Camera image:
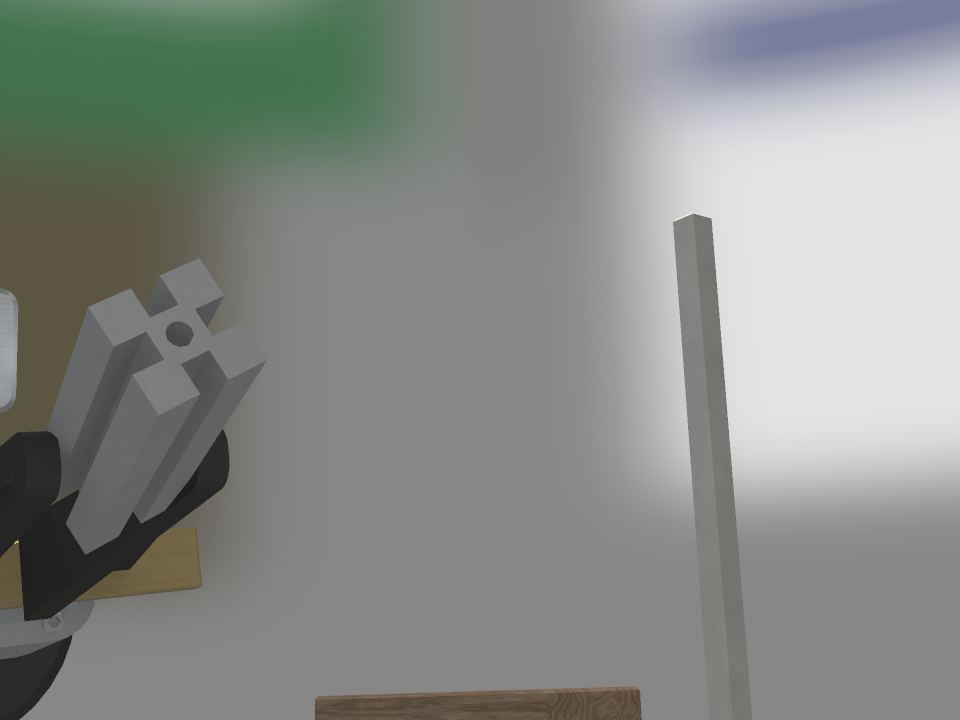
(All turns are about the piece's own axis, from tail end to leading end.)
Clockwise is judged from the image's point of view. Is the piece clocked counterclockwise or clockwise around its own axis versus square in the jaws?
Counterclockwise
